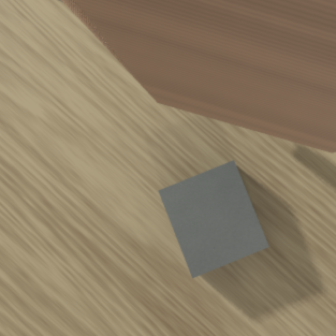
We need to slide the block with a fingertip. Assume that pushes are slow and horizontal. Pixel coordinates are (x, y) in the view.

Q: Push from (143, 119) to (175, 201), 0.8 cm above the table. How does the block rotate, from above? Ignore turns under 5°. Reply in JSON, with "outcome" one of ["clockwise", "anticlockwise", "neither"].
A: {"outcome": "anticlockwise"}
